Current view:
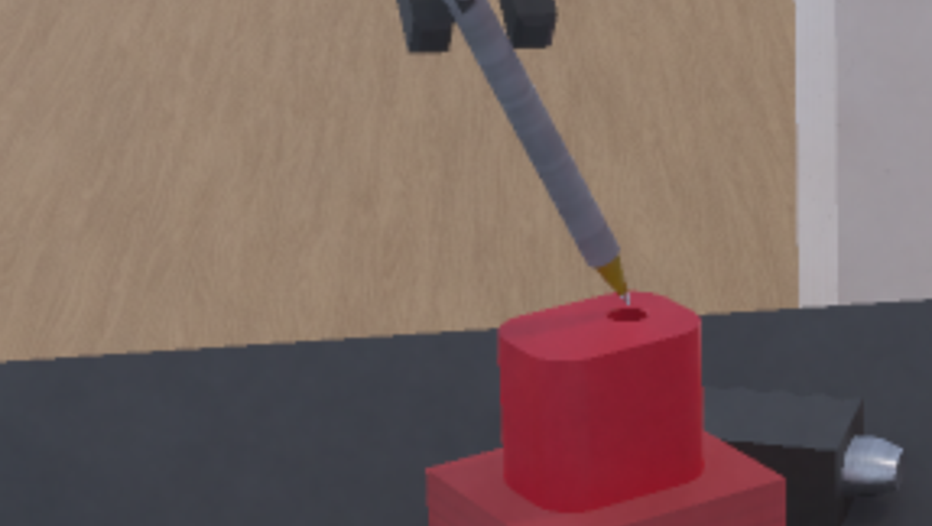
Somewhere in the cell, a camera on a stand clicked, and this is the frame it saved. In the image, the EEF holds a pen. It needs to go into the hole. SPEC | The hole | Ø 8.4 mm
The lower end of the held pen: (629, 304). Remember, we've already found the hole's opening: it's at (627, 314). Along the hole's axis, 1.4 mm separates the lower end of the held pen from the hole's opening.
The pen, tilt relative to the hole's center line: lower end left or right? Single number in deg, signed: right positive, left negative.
+22

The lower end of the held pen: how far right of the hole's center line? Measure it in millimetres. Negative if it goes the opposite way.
+0.4

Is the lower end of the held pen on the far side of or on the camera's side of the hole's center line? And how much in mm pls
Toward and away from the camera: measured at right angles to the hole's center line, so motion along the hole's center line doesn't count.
far side, 1.9 mm

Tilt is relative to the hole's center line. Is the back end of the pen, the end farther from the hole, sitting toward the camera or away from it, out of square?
Toward the camera

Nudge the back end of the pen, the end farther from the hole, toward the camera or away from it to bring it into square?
Away from it

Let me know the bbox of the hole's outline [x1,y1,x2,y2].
[607, 306, 647, 321]

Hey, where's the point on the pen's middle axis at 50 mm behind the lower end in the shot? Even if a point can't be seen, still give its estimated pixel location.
(529, 117)

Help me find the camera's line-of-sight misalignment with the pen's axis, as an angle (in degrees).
57°

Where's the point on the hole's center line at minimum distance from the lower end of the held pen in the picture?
(627, 307)

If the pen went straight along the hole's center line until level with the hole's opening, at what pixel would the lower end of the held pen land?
(629, 310)

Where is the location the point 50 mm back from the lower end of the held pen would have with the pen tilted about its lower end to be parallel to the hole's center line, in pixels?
(622, 73)
